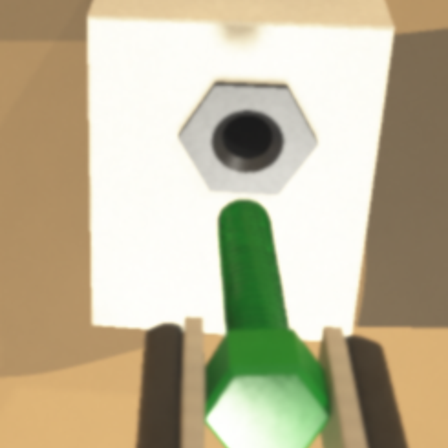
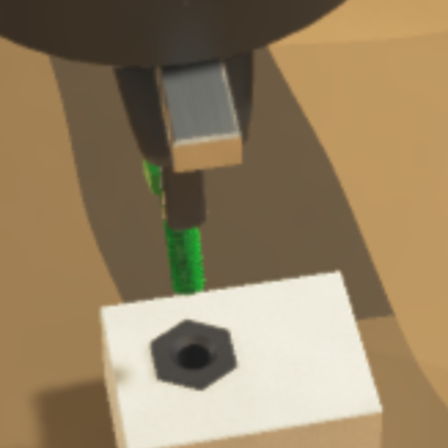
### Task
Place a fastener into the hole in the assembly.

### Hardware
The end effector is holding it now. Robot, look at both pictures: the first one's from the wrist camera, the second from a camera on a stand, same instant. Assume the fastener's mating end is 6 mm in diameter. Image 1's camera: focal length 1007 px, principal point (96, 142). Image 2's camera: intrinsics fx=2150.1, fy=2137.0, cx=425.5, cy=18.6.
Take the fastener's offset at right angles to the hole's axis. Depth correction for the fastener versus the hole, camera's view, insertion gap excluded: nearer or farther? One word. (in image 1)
farther
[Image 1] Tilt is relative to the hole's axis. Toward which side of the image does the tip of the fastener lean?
Left
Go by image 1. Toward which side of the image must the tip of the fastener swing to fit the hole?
Right
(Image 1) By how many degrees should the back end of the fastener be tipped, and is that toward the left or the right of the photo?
3°, toward the left.
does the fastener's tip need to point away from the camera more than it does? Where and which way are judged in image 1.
no
